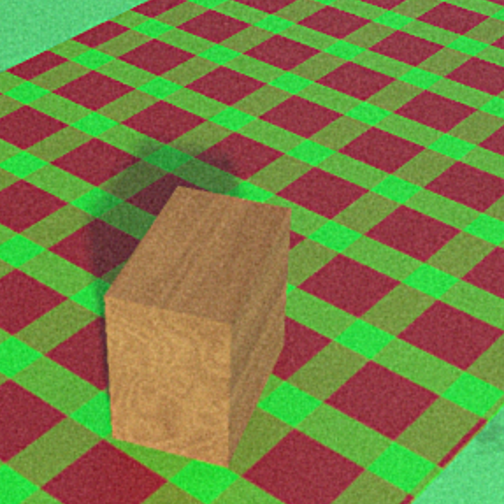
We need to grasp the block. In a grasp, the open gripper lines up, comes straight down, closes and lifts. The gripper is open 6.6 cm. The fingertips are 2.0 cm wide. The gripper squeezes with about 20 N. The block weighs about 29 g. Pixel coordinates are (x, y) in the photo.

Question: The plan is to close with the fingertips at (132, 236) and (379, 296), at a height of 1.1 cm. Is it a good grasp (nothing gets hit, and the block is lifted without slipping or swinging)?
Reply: No
